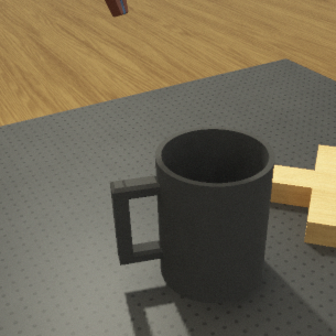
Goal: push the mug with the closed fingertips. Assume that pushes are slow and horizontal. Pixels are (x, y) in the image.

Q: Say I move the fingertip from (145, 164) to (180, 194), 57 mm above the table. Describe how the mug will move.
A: It slides, and turns counterclockwise by about 10° (seen from above).
